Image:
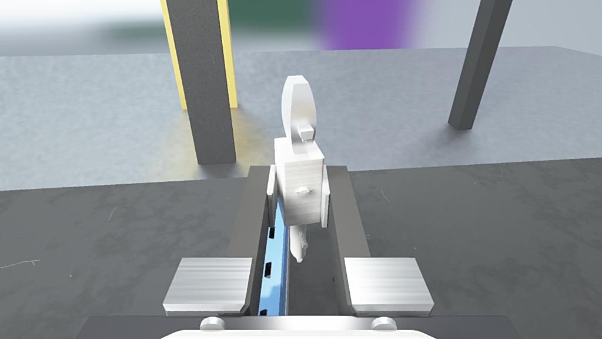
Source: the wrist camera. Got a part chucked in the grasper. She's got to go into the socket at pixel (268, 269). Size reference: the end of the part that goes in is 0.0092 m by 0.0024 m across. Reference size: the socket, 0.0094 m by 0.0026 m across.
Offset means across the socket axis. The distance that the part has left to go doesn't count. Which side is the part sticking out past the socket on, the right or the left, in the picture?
right

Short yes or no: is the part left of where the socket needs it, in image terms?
No

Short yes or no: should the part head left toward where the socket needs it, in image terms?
Yes

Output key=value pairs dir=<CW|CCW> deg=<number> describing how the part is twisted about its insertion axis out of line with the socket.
dir=CCW deg=12

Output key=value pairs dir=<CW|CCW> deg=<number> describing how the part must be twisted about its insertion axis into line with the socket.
dir=CW deg=12

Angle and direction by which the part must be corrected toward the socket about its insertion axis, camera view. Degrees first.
12° clockwise

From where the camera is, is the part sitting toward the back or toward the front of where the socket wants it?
back
